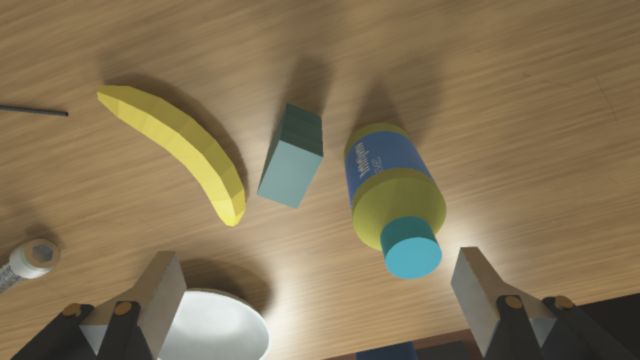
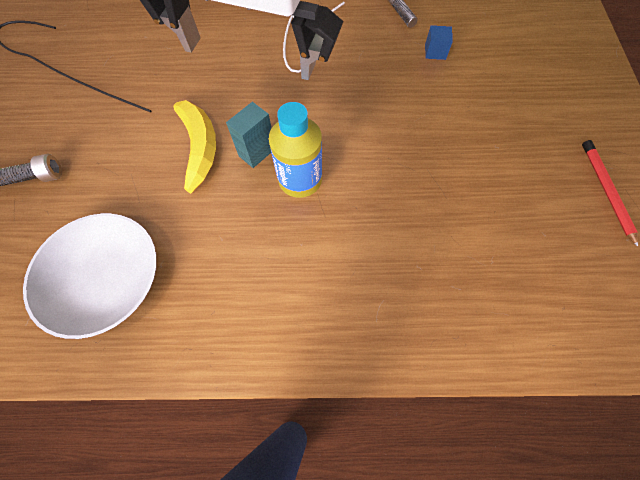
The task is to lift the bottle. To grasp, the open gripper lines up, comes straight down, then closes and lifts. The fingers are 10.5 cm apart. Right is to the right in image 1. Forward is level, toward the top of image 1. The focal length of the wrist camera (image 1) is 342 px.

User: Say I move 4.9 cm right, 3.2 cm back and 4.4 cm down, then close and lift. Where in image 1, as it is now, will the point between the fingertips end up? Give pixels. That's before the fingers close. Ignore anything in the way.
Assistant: (407, 248)

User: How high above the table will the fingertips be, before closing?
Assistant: 9.5 cm

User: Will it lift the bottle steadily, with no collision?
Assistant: Yes.
